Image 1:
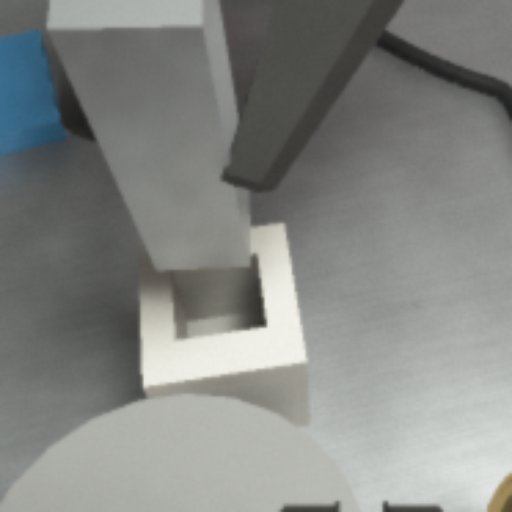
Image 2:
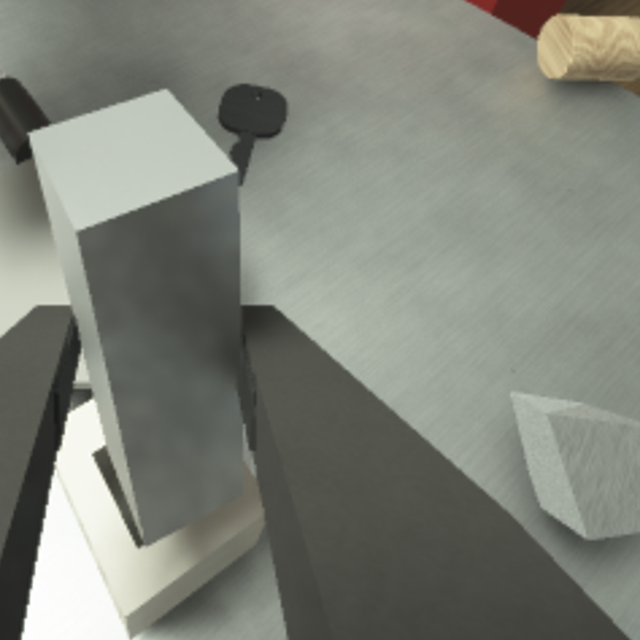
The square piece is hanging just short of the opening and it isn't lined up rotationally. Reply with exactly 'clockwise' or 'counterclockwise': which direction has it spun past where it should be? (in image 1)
clockwise
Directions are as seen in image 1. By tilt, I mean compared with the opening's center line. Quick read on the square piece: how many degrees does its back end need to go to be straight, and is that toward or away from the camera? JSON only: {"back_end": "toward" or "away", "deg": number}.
{"back_end": "away", "deg": 11}
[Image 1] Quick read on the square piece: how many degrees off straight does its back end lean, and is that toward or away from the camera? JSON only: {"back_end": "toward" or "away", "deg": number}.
{"back_end": "toward", "deg": 11}
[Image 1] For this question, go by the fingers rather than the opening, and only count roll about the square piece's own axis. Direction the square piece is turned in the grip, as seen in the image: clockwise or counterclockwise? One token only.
counterclockwise
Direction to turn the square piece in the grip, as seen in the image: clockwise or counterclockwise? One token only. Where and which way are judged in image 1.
clockwise
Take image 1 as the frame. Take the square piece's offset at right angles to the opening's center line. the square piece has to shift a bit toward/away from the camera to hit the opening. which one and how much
toward, 6 mm
